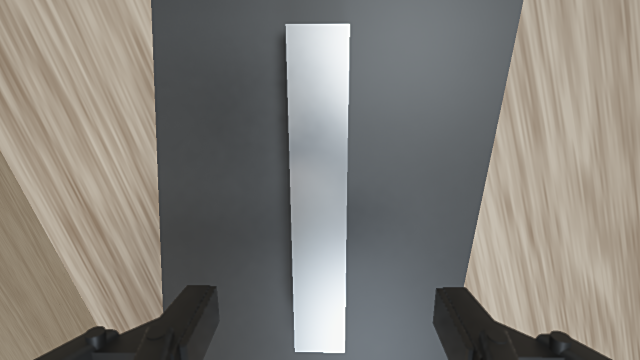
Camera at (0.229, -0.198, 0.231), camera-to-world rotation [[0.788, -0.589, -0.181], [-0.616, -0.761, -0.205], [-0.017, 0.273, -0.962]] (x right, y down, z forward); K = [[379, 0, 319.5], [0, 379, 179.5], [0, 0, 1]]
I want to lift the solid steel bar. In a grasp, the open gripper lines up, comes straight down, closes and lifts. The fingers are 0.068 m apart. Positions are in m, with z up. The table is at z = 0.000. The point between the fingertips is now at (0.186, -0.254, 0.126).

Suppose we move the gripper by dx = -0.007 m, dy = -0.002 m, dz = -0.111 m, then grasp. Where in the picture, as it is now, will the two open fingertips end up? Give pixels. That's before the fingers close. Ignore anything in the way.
(263, 203) and (375, 204)

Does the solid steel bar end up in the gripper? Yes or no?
Yes

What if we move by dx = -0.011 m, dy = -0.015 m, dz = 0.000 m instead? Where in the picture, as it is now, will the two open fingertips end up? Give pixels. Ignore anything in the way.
(222, 352) and (429, 354)

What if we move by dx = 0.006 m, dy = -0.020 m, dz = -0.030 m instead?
(283, 286) and (453, 288)

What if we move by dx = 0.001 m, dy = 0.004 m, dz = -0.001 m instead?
(212, 291) and (426, 292)

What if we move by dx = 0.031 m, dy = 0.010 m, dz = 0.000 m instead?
(272, 225) and (503, 226)

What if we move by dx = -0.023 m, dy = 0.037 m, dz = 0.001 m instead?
(81, 262) and (303, 264)

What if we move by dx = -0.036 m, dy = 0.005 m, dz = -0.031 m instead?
(165, 296) and (331, 298)
